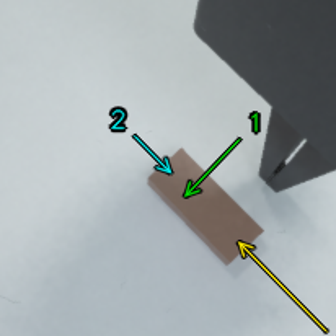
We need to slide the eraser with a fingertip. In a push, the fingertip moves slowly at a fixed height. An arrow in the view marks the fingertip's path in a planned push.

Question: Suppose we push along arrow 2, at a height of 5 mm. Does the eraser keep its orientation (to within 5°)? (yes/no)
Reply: yes
